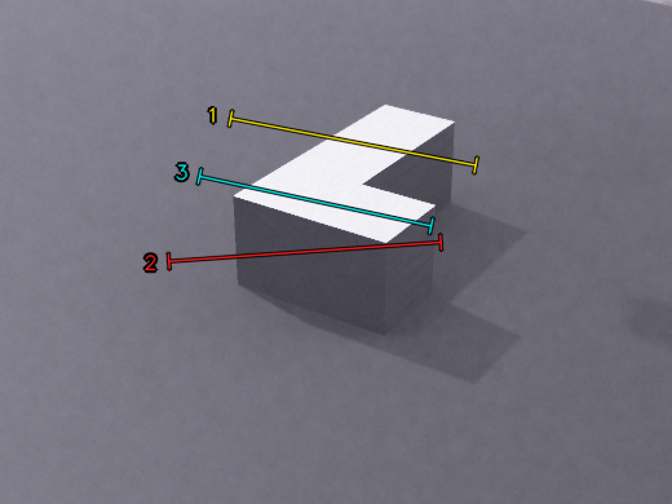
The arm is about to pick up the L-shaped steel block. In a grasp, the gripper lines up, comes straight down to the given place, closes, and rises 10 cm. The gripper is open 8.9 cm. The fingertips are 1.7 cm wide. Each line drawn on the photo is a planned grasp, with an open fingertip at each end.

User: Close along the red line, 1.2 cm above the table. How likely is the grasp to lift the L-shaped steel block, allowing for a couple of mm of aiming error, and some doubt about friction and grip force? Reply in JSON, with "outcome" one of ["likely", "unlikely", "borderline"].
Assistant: {"outcome": "likely"}
